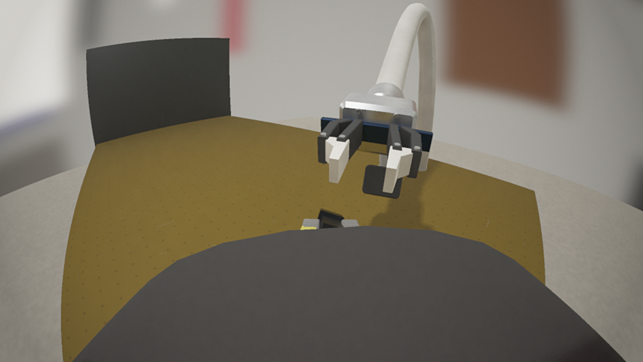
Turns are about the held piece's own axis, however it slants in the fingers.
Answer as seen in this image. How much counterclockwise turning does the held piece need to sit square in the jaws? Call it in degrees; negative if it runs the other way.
16.9
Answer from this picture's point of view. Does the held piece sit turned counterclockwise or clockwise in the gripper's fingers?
Clockwise
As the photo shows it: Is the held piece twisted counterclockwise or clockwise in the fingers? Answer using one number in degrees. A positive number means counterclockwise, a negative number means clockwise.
-16.9
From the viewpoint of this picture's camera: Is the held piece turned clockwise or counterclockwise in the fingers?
Clockwise
